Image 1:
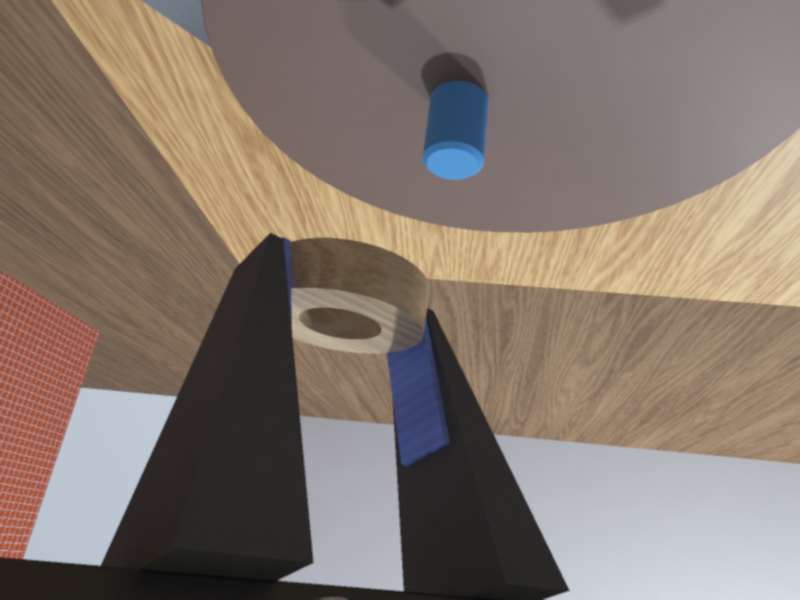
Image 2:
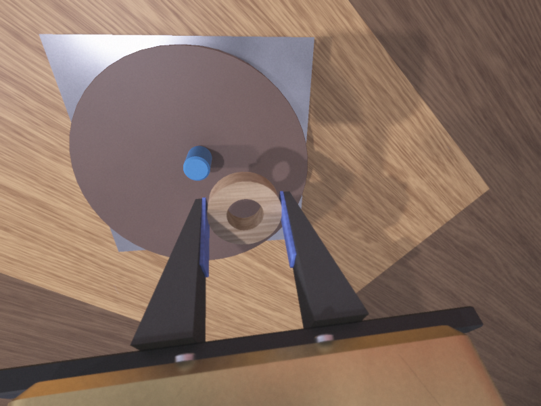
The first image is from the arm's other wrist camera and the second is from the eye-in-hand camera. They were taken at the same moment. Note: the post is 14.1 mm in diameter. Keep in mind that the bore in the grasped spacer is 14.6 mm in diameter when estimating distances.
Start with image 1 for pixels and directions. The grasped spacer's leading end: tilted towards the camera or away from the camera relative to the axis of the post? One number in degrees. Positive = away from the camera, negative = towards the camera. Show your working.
Leading end at (348, 277)
10 mm back along its center line: (339, 329)
If it were straight, that would be at (340, 329)
The difference has a component of 0.3 px towards the camera
At about 1.93 px/mm, that's 0.3 / 1.93 = 0.2 mm
Its tail end leans asin(0.2 / 10) = 1° that way, so its leading end points away from the camera
So: +1
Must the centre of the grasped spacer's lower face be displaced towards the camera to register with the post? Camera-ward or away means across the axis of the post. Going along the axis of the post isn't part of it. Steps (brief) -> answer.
Image 1: leading end at (348, 277), post at (452, 164)
Image 2: leading end at (243, 203), post at (196, 169)
Let g be the gap along the axis, d the offset away from image 1's camera, and s the offset to the right in image 1
s ≈ -17.8 mm
In image 1 it looks 21.6 mm out along the axis: 0.81 g + 0.58 d + 0.04 s = 21.6
In image 2 it looks 22.0 mm across the axis (right is positive): -0.89 d - 0.47 s = 22.0
Solving: g = 38.5 mm, d = -15.3 mm
So: No
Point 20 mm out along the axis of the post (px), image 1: (444, 241)
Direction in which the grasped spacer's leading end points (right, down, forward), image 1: [0.13, -0.90, 0.41]
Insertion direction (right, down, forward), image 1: [0.12, -0.91, 0.40]
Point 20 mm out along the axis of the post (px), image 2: (191, 186)
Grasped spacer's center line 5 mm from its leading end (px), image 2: (244, 209)
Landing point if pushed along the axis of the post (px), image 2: (240, 167)
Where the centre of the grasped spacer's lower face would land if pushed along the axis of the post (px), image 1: (377, 109)
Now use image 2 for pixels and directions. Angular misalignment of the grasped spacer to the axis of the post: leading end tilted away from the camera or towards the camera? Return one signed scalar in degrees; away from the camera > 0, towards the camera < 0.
0
